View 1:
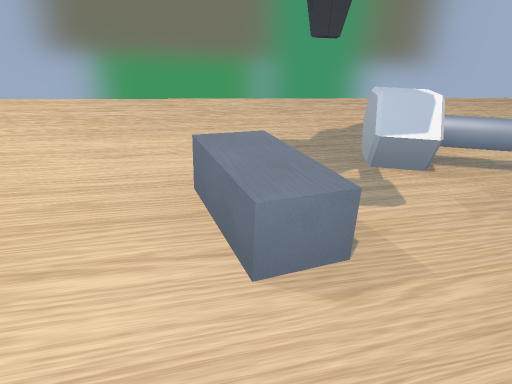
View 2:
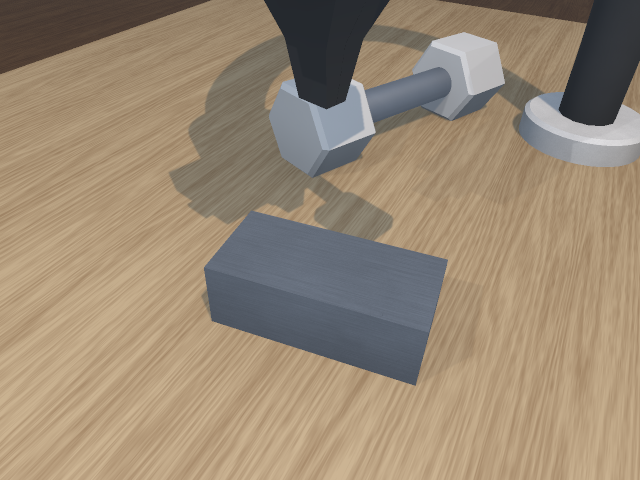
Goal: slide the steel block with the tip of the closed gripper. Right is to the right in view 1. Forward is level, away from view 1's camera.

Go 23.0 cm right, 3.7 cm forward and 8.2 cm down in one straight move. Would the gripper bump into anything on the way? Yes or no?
Yes
